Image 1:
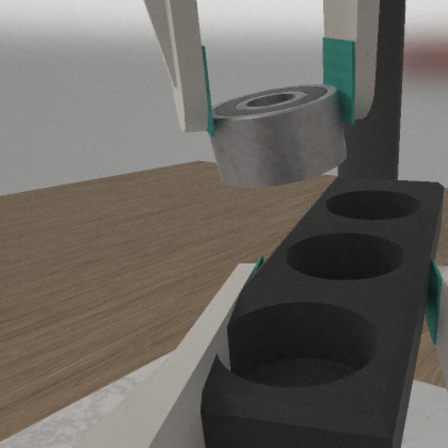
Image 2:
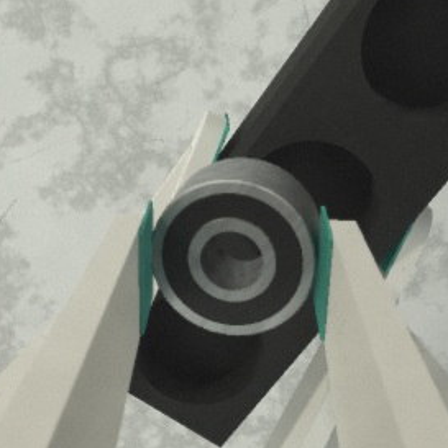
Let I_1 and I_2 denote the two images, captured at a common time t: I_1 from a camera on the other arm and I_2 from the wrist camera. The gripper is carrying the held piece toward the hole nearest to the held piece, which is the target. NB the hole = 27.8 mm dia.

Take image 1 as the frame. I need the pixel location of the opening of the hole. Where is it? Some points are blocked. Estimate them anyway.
[345, 254]
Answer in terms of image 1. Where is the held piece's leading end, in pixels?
[283, 164]
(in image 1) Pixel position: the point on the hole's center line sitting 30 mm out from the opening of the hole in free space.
[344, 119]
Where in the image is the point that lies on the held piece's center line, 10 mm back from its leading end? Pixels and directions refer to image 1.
[273, 115]
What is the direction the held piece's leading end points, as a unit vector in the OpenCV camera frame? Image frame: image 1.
[0.15, 0.84, 0.51]
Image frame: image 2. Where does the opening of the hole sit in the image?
[308, 209]
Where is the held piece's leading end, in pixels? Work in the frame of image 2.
[244, 233]
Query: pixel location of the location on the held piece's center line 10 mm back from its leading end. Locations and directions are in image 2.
[234, 254]
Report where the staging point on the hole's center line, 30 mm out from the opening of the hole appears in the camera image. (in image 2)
[320, 269]
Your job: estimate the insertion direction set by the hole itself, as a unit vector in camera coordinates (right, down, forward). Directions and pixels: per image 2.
[0.03, -0.42, 0.91]
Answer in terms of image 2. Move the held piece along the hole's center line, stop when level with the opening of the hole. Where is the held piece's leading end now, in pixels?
[244, 195]
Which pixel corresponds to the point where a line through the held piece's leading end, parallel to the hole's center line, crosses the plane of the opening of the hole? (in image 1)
[288, 258]
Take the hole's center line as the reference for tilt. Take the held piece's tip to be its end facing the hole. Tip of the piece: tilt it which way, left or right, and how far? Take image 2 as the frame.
8° to the left
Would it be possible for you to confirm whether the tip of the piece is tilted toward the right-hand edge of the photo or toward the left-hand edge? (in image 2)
It is tilted toward the right-hand edge.
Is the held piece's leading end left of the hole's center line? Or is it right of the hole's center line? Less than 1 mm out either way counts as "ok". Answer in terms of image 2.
left
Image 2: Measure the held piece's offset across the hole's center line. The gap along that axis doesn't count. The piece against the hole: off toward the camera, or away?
toward the camera
